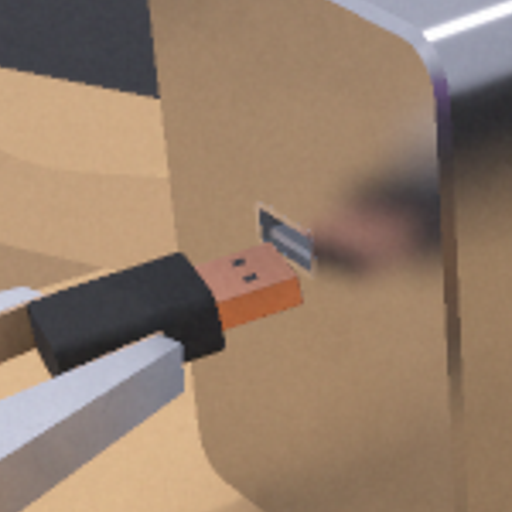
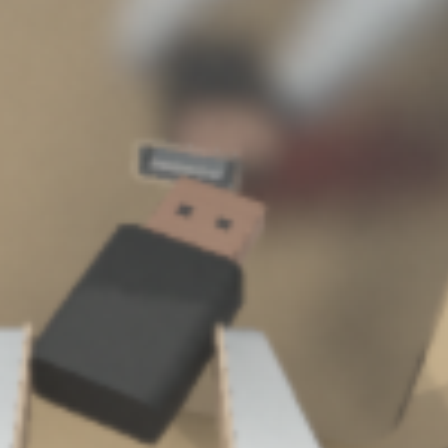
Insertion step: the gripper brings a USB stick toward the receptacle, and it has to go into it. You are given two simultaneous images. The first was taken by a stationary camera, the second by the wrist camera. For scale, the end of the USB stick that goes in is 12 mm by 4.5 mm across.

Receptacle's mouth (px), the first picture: (285, 239)
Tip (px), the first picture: (287, 272)
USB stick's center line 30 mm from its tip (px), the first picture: (77, 341)
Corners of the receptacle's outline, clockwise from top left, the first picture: (258, 206), (309, 238), (312, 272), (262, 240)
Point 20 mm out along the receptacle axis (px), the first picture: (160, 286)
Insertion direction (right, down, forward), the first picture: [0.83, -0.40, 0.38]
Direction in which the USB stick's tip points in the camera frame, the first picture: [0.93, -0.34, 0.14]
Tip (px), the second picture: (222, 201)
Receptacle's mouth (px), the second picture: (186, 168)
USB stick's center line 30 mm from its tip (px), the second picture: (110, 371)
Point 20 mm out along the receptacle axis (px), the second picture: (153, 271)
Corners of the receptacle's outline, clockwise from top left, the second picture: (140, 144), (235, 161), (231, 191), (138, 174)
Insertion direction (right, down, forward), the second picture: [0.23, -0.70, 0.68]
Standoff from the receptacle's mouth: 3.4 mm
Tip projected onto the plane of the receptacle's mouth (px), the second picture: (226, 185)
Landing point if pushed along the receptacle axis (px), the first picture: (308, 264)
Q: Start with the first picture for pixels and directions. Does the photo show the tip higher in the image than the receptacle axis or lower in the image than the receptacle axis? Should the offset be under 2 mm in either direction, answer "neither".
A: Lower
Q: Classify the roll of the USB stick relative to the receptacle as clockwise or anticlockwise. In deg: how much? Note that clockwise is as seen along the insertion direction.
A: Anticlockwise, 3°
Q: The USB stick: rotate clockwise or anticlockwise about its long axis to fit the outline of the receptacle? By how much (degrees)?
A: Clockwise, 3°
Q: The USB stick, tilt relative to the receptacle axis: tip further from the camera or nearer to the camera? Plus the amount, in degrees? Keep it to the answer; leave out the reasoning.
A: Nearer, 15°
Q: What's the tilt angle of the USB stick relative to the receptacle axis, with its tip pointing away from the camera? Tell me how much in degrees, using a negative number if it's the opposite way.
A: -15
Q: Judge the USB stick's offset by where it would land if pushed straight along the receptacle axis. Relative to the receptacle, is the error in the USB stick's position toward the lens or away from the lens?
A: Toward the lens
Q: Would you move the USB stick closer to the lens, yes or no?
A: No
